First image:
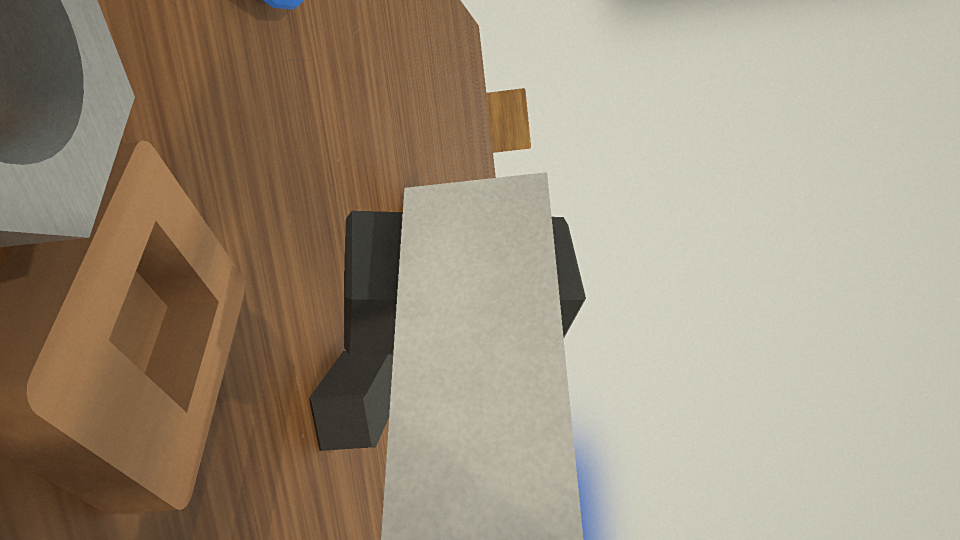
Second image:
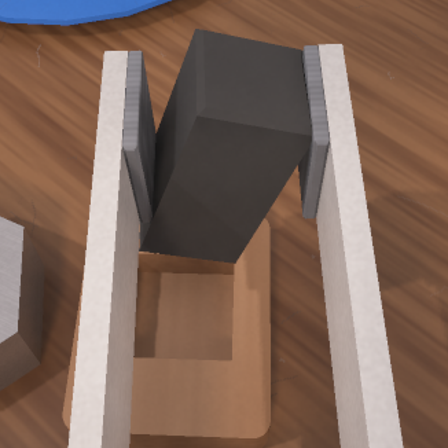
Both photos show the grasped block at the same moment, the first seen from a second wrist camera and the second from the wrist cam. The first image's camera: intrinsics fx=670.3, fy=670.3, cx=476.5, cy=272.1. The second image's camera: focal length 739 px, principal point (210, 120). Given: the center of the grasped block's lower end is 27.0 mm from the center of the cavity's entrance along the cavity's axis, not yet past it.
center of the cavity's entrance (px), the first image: (171, 318)
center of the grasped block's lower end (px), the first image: (344, 284)
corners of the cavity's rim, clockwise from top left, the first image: (155, 220), (218, 301), (186, 412), (108, 340)
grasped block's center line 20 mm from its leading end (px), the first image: (465, 285)
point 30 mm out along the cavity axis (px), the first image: (354, 301)
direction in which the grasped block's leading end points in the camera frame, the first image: [-0.98, -0.01, -0.21]
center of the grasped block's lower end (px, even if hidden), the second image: (186, 218)
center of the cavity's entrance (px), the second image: (179, 304)
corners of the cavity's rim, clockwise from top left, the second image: (130, 253), (234, 255), (231, 360), (119, 357)
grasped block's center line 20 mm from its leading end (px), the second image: (219, 151)
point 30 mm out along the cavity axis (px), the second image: (167, 239)
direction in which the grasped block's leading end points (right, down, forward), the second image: [-0.28, 0.63, 0.72]
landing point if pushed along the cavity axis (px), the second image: (194, 278)
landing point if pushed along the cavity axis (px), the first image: (189, 298)
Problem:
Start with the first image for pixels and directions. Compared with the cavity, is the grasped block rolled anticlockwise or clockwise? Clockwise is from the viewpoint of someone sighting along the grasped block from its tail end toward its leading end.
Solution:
anticlockwise
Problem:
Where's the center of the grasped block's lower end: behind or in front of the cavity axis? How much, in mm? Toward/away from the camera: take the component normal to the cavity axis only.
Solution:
behind, 6 mm
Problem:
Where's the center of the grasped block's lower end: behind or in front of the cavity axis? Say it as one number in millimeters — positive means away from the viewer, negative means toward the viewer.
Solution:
6
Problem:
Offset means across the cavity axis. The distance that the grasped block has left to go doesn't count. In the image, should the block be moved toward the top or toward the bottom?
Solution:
Bottom
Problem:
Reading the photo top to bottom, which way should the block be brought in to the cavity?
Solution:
Toward the bottom
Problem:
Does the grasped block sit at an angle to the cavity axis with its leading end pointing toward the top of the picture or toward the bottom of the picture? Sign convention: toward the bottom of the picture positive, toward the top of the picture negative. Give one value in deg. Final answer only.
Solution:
-6
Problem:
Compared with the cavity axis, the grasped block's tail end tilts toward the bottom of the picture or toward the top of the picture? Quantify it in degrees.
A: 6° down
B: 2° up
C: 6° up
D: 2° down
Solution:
A
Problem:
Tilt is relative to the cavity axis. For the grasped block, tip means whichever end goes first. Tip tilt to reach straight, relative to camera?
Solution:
19° away from the camera.
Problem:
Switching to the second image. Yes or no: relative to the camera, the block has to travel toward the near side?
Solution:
Yes
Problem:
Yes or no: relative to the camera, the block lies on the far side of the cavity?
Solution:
Yes
